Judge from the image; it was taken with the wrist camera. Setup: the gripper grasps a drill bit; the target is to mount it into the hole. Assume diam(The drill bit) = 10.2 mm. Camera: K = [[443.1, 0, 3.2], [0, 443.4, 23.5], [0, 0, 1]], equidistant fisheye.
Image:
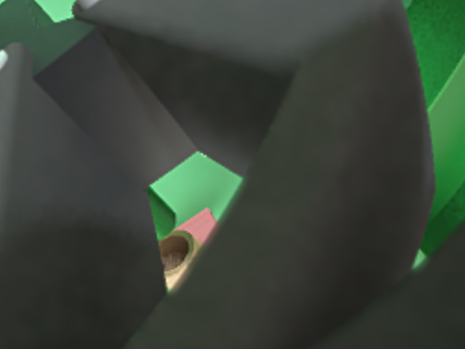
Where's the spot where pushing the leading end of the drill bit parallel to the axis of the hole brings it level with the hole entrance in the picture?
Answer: [180, 243]
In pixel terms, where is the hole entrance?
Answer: [170, 252]
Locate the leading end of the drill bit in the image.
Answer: [162, 225]
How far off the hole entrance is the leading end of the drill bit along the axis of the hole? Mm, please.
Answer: 11 mm
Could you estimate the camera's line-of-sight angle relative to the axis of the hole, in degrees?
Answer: 41°
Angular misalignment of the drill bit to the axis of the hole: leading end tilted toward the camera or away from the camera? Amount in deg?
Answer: 0°
